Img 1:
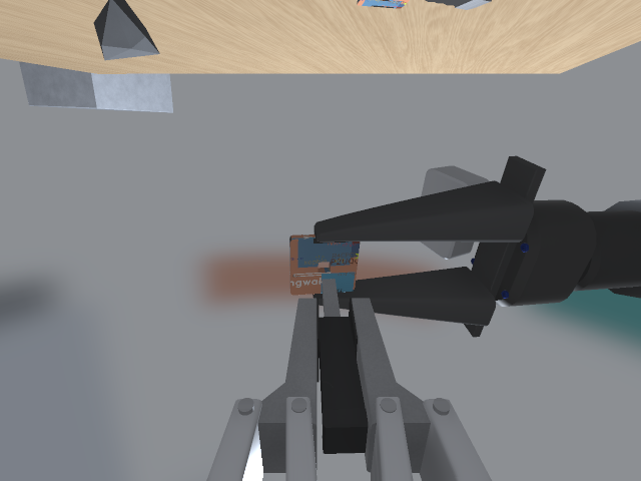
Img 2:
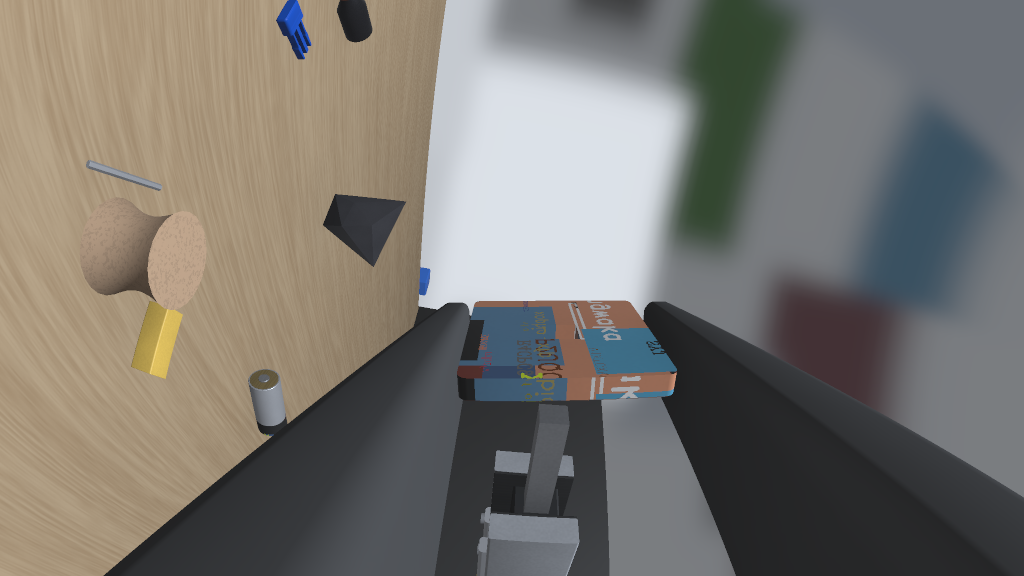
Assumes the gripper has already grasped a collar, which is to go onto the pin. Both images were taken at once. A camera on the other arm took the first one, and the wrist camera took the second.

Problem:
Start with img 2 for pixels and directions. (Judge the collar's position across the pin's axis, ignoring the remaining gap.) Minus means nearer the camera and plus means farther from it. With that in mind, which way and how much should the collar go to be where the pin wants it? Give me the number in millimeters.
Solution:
-1.3 mm
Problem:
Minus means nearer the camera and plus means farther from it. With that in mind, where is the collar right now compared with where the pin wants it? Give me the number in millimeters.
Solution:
+1.3 mm
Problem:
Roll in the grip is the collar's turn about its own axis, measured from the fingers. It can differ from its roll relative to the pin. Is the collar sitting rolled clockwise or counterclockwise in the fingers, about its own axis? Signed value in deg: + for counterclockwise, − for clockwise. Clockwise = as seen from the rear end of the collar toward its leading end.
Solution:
0.0
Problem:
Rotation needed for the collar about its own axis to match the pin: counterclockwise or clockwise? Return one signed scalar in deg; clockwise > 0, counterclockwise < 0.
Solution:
+1.4
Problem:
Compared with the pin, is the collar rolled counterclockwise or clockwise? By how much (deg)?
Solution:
counterclockwise, 1.4°
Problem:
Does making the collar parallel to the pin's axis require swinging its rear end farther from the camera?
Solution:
no
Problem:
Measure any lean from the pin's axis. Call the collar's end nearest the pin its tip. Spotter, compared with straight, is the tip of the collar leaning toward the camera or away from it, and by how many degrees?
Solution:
Toward the camera, 5.4°
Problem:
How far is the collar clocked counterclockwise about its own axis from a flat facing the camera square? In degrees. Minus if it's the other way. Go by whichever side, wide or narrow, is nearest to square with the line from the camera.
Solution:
+6.3
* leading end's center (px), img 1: (324, 267)
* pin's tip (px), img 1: (328, 284)
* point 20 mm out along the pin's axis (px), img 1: (326, 265)
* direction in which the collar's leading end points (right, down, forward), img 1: [0.14, 0.50, -0.85]
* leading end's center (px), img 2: (559, 352)
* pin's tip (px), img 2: (554, 414)
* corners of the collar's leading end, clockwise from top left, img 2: (475, 318), (627, 317), (675, 396), (457, 401)
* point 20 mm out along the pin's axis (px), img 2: (567, 341)
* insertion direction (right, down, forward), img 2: [-0.09, 0.91, 0.41]
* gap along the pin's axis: 16.3 mm
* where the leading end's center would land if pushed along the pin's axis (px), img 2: (549, 409)
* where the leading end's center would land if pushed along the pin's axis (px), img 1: (325, 282)
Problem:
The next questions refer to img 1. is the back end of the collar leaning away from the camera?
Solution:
no
